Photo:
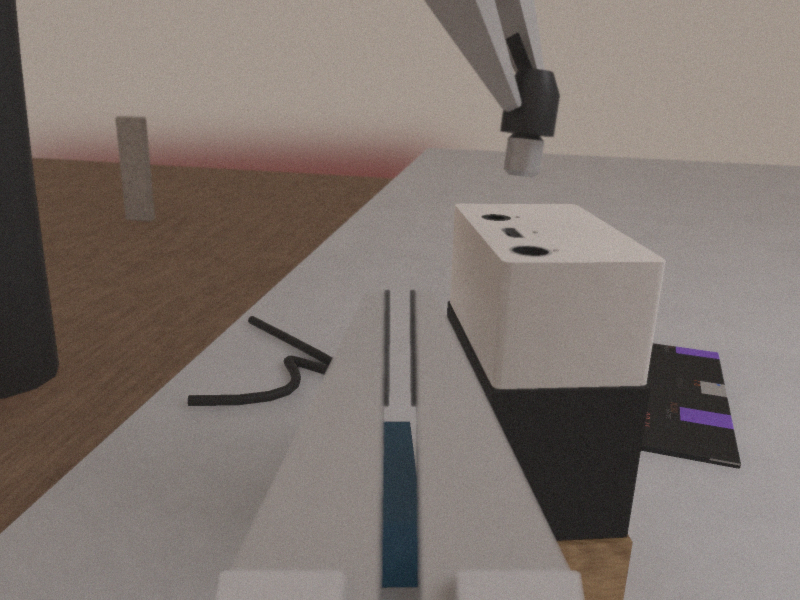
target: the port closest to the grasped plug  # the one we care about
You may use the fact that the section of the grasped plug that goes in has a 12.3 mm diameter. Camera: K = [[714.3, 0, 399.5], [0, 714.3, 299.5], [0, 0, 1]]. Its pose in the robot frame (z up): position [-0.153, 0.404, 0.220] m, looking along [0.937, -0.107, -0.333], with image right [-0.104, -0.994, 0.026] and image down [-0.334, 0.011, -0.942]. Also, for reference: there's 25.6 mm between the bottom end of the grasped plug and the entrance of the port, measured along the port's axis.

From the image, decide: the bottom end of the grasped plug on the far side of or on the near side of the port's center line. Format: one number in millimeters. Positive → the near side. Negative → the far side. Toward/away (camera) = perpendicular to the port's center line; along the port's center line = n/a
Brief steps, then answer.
Tip at (520, 176), port at (530, 251)
Gap along the axis ≈ 25.6 mm
Pushed straight in, it lands at (514, 248)
Its miss has a component of 1.1 px to the far side
Scale that way ≈ 0.74 px/mm
Offset = 1.1 / 0.74 = 1.5 mm
Final answer: -1.5

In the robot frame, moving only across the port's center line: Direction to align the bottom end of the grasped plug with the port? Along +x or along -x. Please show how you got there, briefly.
Move right ≈ 5.4 mm, along [-0.28, -0.96, 0.00]
Move to the far side ≈ -1.5 mm, along [0.96, -0.28, 0.00]
x: 5.4 × -0.28 + -1.5 × 0.96 = -3.0 mm
Final answer: -x

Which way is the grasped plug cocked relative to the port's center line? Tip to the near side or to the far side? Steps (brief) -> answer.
If it were straight, the grasped plug would be seen about 81° from end-on
It's seen about 89° from end-on
Its top leans 89 - 81 = 8° to the far side, so its tip points to the near side
Final answer: Near side

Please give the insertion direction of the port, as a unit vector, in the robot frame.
[0.00, 0.00, -1.00]

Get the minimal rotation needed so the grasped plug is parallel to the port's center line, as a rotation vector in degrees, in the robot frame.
[-6, -7, 0]

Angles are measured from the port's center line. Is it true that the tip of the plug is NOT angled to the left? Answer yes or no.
no

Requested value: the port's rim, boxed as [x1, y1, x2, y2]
[512, 246, 548, 256]

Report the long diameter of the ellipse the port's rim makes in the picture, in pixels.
37

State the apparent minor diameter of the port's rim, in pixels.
9

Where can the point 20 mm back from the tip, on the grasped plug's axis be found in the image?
(529, 115)

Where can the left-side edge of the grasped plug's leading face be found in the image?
(508, 174)

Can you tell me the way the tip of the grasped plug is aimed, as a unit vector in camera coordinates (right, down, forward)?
[-0.11, 0.97, 0.20]

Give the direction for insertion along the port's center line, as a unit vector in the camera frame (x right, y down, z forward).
[-0.03, 0.94, 0.33]
